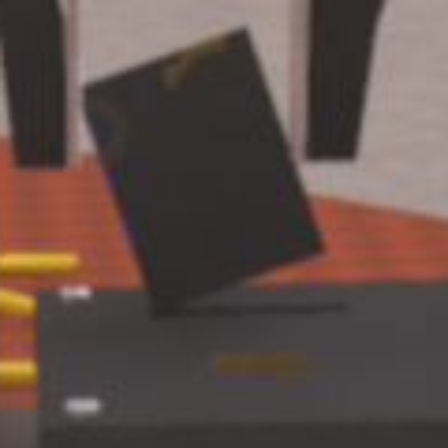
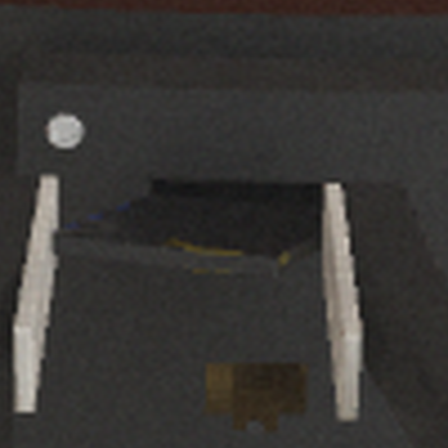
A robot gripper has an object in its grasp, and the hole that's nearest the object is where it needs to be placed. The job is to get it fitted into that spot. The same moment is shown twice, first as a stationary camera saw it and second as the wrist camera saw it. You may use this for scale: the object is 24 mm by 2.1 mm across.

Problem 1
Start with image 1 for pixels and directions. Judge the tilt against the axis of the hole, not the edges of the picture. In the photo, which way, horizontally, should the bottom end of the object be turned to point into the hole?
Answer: Left
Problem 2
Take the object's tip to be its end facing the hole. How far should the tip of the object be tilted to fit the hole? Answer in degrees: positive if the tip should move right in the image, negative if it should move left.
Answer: -19°
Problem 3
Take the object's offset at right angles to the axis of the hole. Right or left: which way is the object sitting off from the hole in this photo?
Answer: left
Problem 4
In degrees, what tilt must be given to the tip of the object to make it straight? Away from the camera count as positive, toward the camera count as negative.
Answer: +6°
